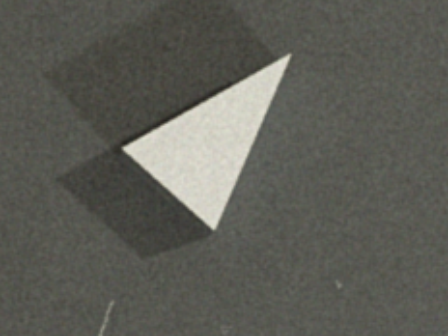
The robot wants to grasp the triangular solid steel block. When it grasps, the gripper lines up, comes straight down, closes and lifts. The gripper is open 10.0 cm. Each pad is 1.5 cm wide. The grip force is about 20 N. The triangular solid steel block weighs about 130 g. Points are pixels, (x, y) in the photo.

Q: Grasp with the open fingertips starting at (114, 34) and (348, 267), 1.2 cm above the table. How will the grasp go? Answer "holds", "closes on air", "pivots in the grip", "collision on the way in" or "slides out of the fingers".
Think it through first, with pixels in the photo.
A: Way in: clear.
The fingers overlap it by 0.4 cm from their tips.
Width at the pads: 2.6 cm
Once gripped, the pads press on it about 20° from head-on.
Weight: about 130 g
Center of mass: (206, 148), 0.4 cm horizontally from the middle of where it's gripped
The pads can hold that.
Answer: holds
